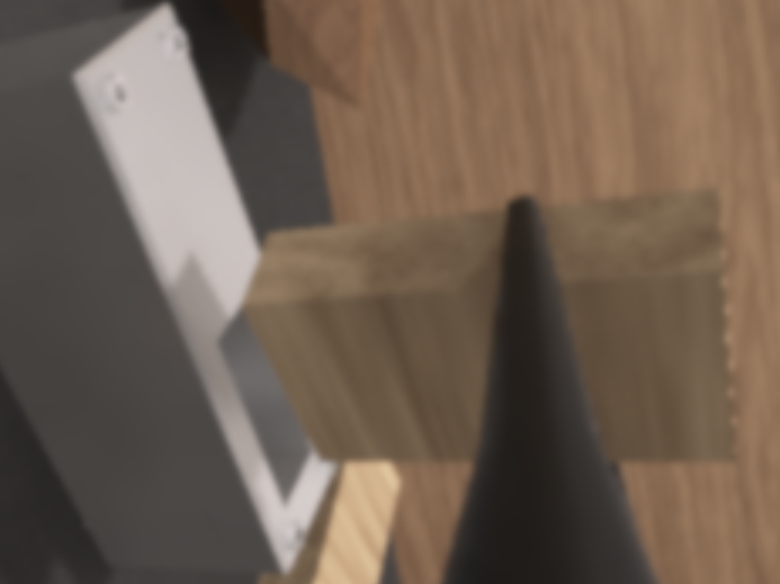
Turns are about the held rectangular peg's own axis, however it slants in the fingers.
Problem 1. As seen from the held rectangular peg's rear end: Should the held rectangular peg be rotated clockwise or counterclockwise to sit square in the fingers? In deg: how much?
clockwise, 3 degrees

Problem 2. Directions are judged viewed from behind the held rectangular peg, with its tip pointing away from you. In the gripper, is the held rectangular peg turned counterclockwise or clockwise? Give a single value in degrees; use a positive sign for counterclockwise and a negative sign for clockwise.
3
